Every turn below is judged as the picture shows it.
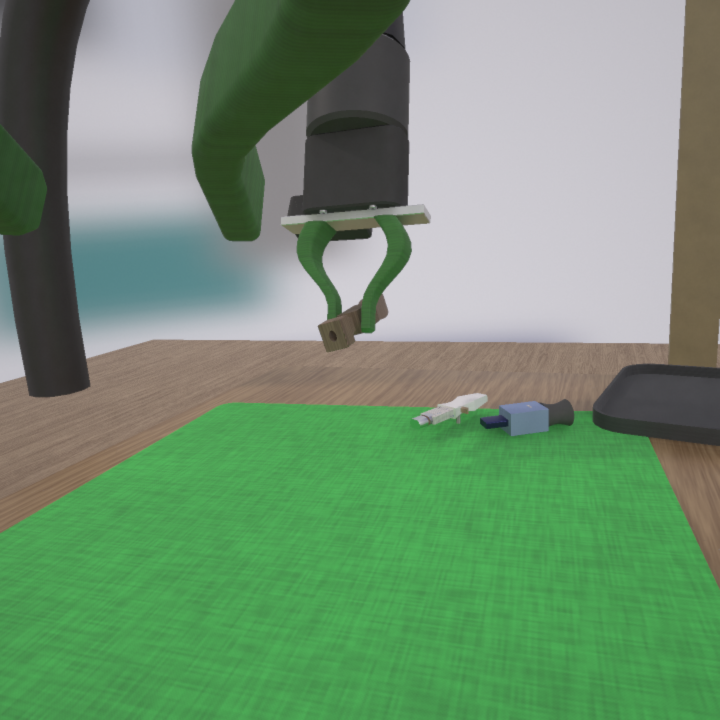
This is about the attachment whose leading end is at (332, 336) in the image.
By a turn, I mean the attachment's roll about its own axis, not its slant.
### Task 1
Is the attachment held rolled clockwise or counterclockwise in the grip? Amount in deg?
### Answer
Counterclockwise, 13°

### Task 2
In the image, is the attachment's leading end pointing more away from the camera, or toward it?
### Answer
Toward
